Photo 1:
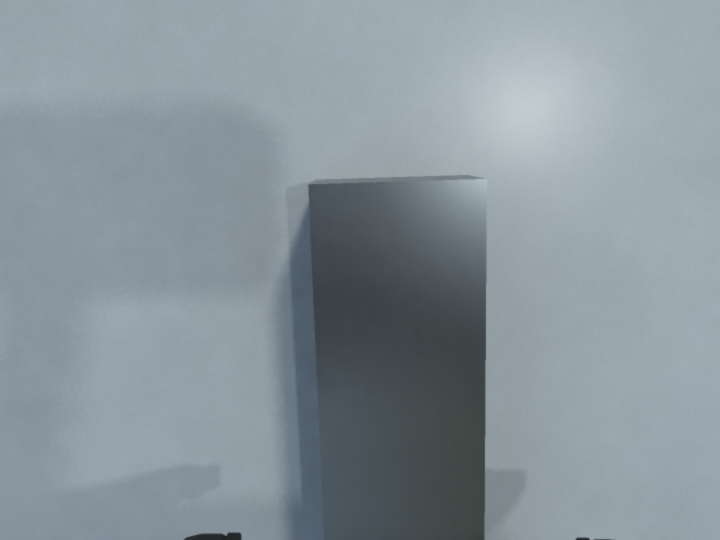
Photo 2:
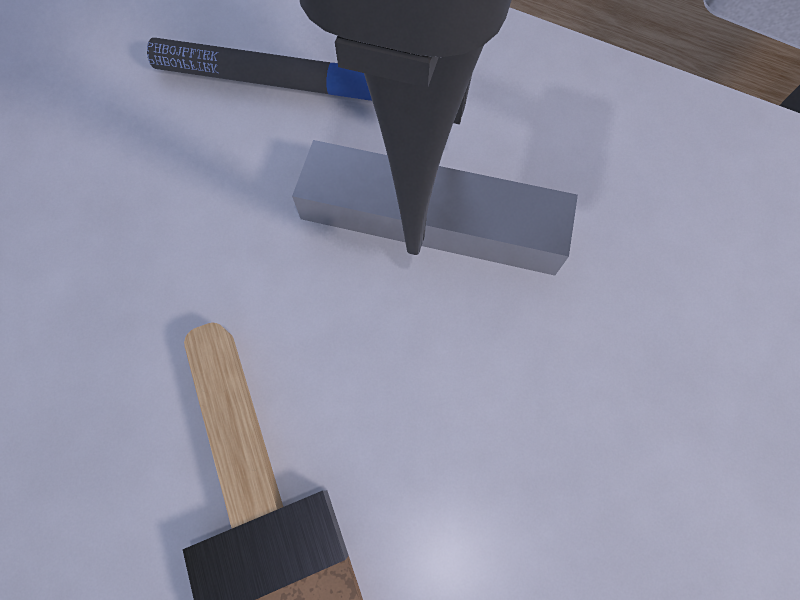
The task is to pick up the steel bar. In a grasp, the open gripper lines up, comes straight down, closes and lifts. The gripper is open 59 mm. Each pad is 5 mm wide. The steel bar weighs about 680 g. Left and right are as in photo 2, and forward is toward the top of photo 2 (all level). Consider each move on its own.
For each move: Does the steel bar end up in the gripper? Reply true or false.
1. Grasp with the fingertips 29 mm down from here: true
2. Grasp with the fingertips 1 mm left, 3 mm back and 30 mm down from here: true
